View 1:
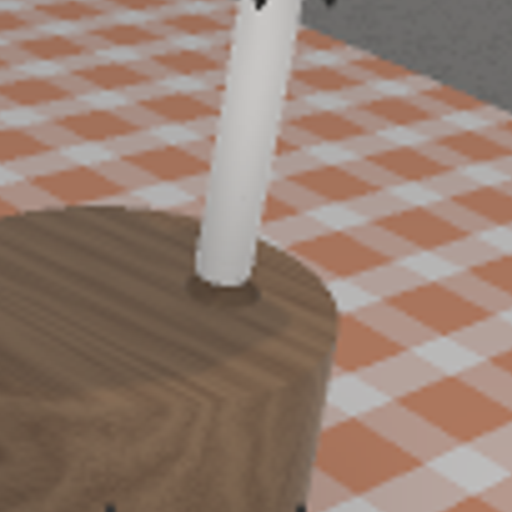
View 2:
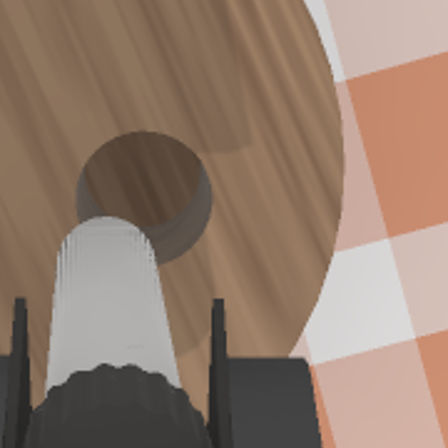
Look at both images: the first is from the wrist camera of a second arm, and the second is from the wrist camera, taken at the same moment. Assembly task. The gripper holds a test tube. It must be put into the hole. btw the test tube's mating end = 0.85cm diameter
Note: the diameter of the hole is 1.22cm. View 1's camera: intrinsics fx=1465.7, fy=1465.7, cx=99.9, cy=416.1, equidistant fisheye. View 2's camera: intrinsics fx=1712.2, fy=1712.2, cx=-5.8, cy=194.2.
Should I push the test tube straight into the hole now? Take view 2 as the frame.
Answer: No. Tilt the test tube's rear end 3° toward the top of the picture, pivoting on its tip. Shift the test tube 3.2 mm to the right and 4.9 mm toward the top of the picture. Then push it straight in.
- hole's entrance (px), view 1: (222, 289)
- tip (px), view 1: (222, 273)
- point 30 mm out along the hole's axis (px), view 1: (245, 109)
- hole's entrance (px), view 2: (143, 199)
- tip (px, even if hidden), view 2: (106, 263)
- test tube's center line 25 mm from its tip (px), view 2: (109, 332)
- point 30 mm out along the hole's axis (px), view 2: (146, 247)
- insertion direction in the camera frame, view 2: [0.08, -0.11, 0.99]
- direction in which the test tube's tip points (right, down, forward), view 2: [0.05, -0.16, 0.99]
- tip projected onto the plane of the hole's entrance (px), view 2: (107, 253)
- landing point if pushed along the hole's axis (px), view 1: (217, 306)
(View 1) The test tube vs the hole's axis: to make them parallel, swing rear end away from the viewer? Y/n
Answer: yes
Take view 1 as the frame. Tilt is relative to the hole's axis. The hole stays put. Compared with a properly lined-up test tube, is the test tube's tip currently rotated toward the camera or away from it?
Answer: The tip is rotated 2° away from the camera.
